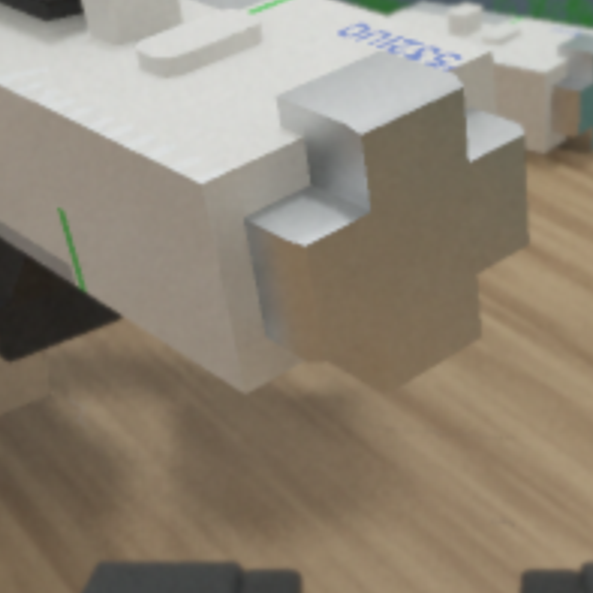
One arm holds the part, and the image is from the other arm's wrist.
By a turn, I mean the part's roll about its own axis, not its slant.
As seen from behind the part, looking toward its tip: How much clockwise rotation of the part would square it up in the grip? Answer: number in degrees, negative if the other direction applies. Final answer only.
-6
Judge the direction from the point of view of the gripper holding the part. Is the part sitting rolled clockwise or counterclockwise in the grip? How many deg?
clockwise, 6°
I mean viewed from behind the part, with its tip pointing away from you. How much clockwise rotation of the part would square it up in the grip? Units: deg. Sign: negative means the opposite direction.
-6
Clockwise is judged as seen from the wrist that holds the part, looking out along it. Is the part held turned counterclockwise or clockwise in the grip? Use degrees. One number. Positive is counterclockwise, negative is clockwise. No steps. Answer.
-6
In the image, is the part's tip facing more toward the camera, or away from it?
toward
